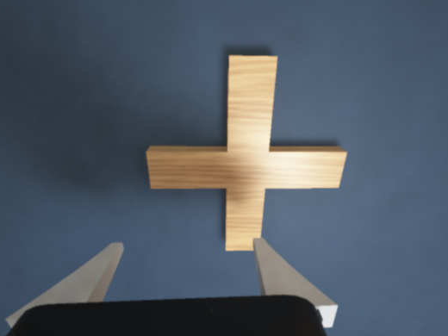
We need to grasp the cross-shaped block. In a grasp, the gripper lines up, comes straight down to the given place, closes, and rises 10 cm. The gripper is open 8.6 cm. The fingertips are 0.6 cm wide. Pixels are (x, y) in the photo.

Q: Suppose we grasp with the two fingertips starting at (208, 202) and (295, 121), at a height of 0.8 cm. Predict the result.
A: It's held firmly, and lifts cleanly.
